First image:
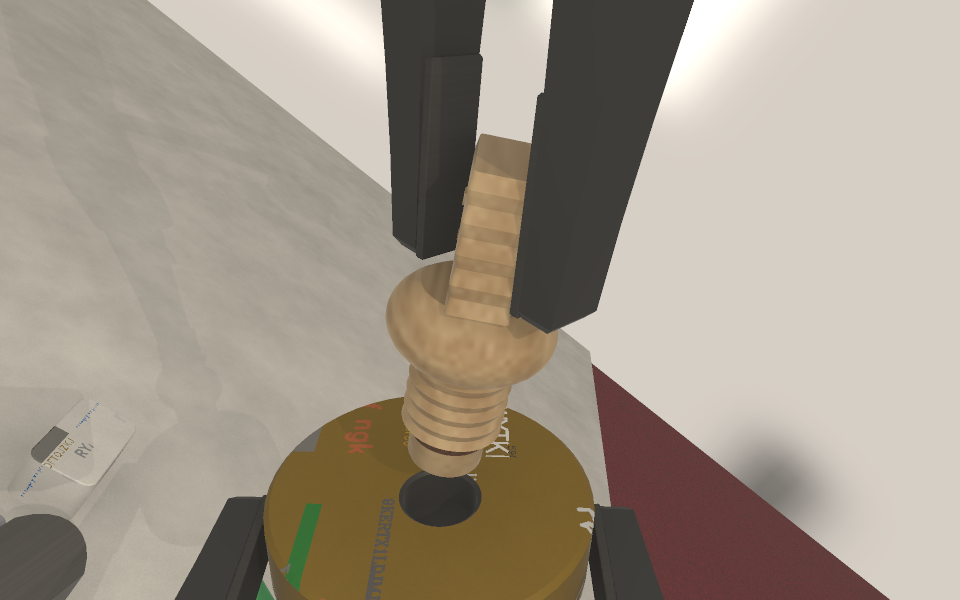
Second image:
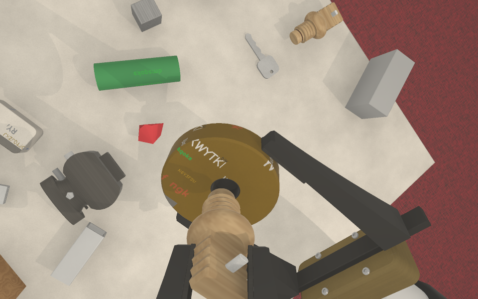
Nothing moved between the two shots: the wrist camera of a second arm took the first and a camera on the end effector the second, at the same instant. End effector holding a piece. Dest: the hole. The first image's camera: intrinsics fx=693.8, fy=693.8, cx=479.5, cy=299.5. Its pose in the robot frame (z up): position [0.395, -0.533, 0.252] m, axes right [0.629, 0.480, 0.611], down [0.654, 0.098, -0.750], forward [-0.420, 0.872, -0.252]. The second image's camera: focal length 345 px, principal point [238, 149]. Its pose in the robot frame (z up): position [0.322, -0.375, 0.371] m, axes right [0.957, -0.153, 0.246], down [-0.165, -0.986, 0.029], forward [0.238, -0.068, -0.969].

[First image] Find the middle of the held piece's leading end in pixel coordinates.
[444, 452]
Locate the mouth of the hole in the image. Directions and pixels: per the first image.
[440, 495]
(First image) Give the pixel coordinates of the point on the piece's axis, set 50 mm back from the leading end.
[493, 223]
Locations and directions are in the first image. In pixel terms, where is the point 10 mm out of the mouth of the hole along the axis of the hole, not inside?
[440, 457]
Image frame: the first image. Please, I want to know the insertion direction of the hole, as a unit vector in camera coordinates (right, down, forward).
[-0.03, 0.89, 0.46]
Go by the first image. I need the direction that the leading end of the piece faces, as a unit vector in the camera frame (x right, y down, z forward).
[-0.19, 0.86, 0.47]
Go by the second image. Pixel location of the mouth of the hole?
[225, 190]
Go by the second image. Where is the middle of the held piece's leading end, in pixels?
[221, 199]
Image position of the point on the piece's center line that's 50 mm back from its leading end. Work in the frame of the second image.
[220, 271]
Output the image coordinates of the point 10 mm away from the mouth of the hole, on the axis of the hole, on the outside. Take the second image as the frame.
[223, 202]
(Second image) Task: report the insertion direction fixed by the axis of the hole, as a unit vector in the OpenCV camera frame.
[0.08, -0.55, 0.83]
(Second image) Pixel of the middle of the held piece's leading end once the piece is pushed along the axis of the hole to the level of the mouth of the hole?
[223, 187]
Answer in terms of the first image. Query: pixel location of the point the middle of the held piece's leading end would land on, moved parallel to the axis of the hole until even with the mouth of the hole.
[443, 489]
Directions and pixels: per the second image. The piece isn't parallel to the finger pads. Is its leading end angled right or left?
Left
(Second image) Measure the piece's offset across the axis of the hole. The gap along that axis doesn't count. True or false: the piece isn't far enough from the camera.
True
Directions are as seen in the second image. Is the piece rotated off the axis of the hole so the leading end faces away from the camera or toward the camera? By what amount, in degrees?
Away, 7.2°
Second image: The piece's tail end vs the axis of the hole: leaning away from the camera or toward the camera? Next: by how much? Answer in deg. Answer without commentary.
Toward, 7.2°
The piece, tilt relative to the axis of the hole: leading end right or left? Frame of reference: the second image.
Left
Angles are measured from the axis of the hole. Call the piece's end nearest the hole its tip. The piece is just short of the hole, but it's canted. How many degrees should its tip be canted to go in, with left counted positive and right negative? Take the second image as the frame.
-5.6°
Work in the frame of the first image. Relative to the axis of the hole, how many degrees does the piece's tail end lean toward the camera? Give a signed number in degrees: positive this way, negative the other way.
1.0
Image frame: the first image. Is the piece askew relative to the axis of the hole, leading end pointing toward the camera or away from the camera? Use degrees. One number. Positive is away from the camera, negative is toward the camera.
1.0
